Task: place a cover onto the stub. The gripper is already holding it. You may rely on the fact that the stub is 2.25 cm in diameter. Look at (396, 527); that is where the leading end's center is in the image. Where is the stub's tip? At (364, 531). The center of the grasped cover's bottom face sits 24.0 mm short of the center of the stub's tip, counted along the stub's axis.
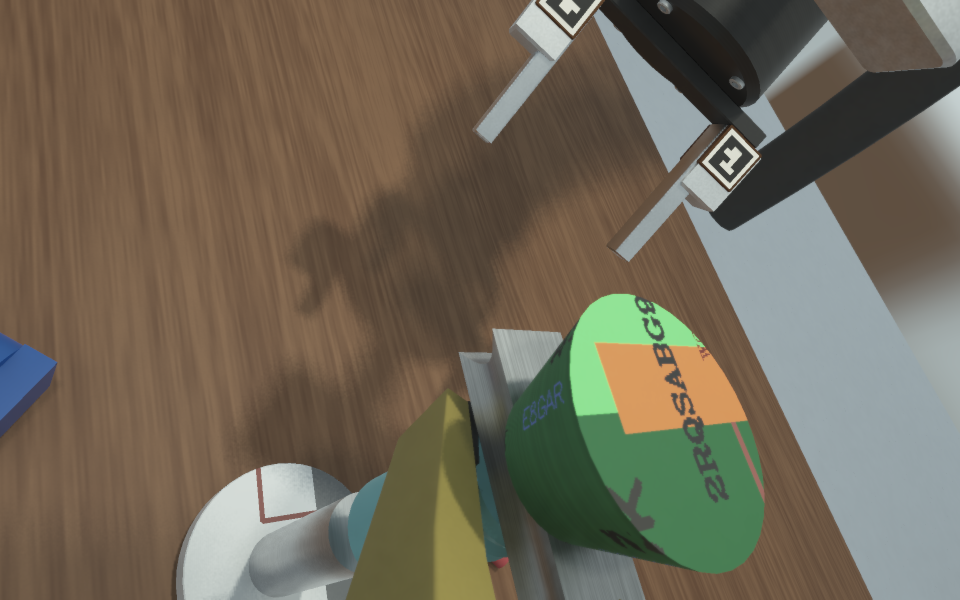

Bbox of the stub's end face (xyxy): [328, 491, 398, 573]
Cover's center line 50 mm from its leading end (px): (519, 479)
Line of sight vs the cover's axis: 31°
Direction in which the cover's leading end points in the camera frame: [-0.58, 0.45, 0.68]
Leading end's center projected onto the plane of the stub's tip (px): (353, 543)
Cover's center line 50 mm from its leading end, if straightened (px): (523, 482)
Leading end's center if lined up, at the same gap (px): (407, 515)
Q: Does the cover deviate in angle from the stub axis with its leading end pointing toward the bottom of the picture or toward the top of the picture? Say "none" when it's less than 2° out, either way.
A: none
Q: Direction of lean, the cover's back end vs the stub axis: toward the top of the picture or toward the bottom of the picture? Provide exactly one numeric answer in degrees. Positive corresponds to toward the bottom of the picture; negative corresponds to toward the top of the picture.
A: -1
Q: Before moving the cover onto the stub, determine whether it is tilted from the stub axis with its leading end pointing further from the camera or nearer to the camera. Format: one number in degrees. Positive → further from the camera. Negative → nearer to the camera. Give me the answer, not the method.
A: 1
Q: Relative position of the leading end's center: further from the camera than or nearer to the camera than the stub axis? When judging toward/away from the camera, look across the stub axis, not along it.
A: Nearer
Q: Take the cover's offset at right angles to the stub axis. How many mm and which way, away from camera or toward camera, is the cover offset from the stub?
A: 4.4 mm toward the camera.
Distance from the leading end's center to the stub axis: 4.8 mm
